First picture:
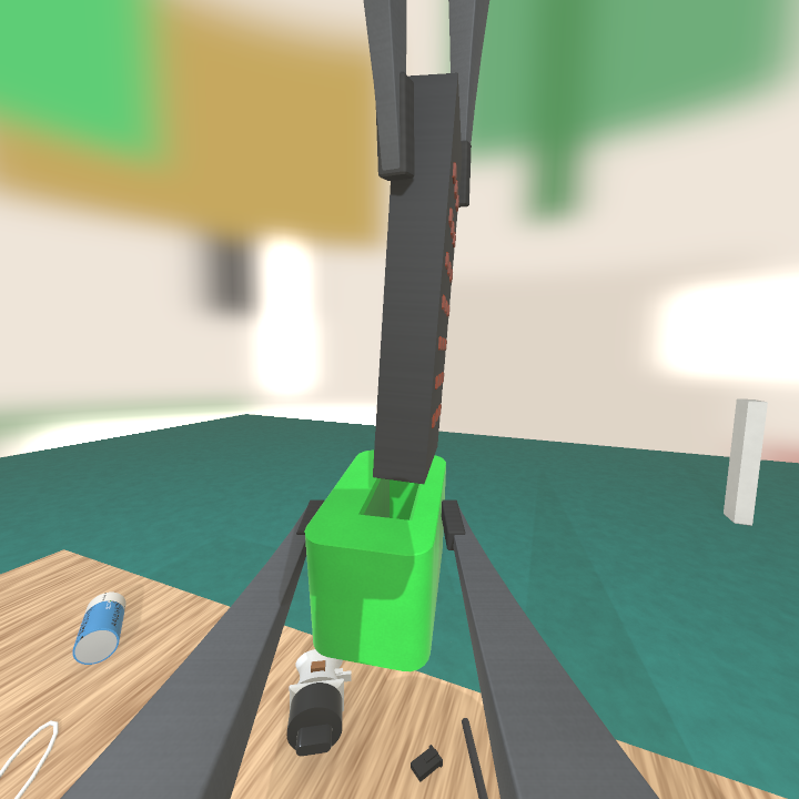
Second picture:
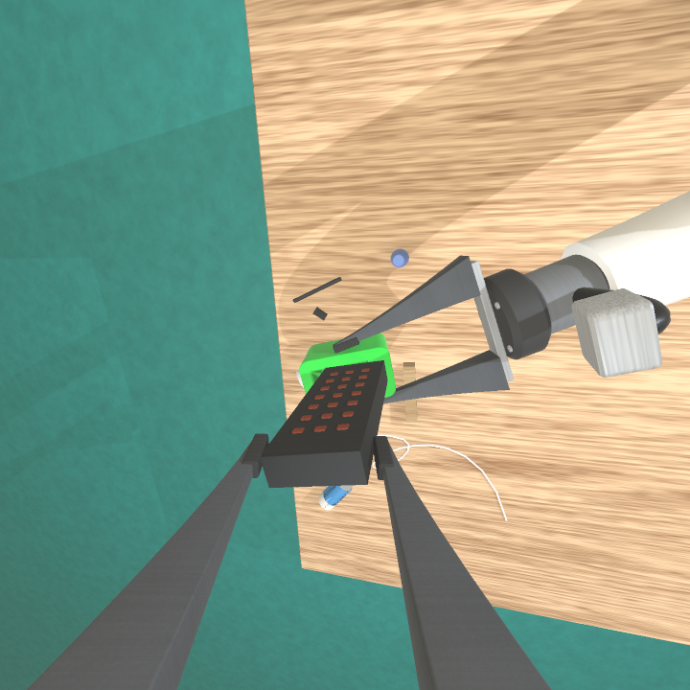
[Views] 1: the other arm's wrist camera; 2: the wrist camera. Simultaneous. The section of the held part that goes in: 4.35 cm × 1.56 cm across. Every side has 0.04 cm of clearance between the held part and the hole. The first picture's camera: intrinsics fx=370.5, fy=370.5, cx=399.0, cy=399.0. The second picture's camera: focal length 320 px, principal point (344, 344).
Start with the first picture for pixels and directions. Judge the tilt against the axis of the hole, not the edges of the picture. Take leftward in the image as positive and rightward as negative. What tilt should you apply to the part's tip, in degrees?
-4°
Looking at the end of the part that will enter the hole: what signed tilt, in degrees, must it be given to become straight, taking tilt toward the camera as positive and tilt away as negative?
-8°
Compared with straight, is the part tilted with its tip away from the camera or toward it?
It's tilted with its tip toward the camera.
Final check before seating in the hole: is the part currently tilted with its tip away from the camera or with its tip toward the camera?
It is tilted with its tip 8° toward the camera.
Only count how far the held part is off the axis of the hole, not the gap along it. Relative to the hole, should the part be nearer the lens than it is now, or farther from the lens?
Farther
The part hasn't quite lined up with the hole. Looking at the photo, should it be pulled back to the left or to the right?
It should be pulled back to the left.
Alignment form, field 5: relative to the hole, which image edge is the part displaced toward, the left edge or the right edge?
Right edge
